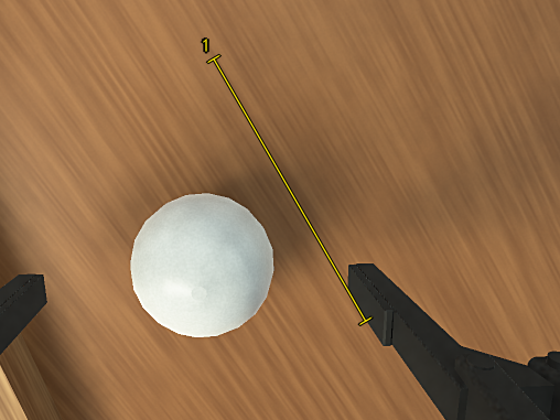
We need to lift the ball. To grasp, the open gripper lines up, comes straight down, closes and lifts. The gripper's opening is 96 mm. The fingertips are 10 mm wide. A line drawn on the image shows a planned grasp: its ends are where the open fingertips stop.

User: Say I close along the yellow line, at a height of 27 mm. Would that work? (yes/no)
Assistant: no
